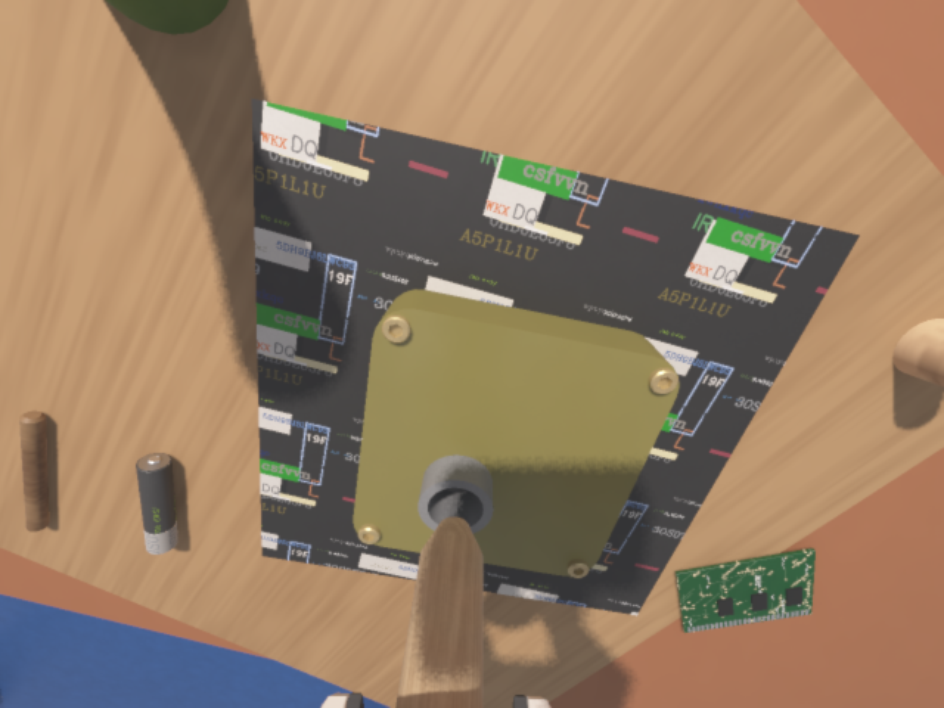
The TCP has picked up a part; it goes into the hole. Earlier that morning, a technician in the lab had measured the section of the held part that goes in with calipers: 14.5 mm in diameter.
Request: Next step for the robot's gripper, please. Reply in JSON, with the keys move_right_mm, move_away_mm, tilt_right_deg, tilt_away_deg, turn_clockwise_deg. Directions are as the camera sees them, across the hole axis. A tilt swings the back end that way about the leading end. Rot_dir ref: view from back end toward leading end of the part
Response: {"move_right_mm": 0.0, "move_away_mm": 0.0, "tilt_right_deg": 0, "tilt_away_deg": 0, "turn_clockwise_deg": 0}
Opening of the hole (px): [455, 509]
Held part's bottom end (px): [454, 527]
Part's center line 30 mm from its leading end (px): [443, 659]
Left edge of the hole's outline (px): [427, 507]
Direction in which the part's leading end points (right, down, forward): [0.03, -0.42, 0.91]
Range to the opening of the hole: 11.6 cm
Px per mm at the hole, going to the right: 3.8
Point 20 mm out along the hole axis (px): [449, 579]
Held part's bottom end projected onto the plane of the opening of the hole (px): [455, 509]
